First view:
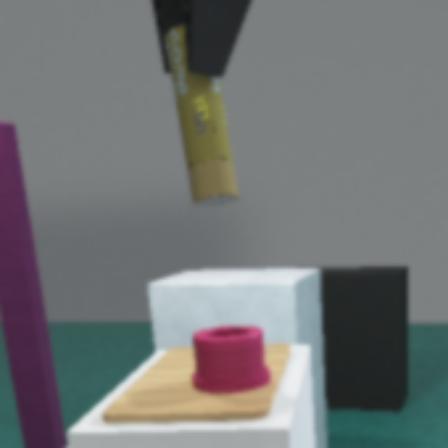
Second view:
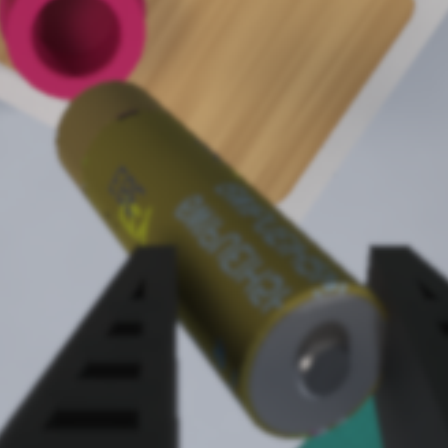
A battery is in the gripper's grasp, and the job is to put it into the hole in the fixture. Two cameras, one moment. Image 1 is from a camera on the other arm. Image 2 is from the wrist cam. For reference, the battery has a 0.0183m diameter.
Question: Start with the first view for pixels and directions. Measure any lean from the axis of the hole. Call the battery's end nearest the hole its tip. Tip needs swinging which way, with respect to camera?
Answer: Away from the camera.
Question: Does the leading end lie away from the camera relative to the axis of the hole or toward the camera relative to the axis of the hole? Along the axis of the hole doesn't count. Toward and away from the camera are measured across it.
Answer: Away
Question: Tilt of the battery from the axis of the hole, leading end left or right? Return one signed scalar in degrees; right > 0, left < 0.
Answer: 5
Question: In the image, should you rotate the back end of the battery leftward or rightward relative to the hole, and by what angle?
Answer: Rightward, 5°
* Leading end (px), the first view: (215, 201)
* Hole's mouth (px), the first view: (227, 331)
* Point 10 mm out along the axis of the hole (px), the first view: (225, 308)
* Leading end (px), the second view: (108, 133)
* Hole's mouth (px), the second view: (76, 35)
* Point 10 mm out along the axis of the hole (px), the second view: (78, 49)
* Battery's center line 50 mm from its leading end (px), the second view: (253, 291)
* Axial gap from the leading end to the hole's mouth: 52.4 mm
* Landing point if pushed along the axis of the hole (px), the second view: (88, 37)
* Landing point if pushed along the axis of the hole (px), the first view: (226, 330)
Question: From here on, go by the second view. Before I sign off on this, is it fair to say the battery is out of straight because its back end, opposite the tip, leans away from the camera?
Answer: Yes
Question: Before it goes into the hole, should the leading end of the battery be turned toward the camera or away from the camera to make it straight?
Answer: away
